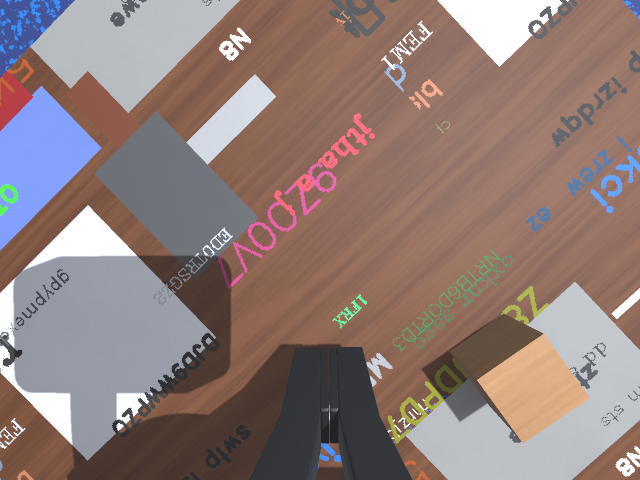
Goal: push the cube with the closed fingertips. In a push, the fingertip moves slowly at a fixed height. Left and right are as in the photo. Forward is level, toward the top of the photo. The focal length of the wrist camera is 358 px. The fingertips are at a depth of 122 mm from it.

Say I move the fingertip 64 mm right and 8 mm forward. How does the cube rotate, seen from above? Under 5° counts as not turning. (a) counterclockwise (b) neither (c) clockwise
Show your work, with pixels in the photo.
The push goes from [328, 363] to [519, 341].
In the photo, it goes mostly right.
The center of mass is at [512, 372].
The push's line passes above the center of mass.
Pushing right, above the center of mass, turns it clockwise.
Answer: c
